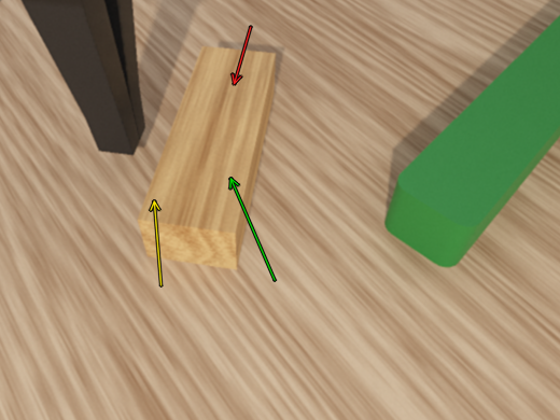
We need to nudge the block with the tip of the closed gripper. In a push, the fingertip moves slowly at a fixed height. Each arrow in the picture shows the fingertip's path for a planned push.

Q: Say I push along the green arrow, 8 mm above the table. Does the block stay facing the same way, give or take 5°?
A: No.
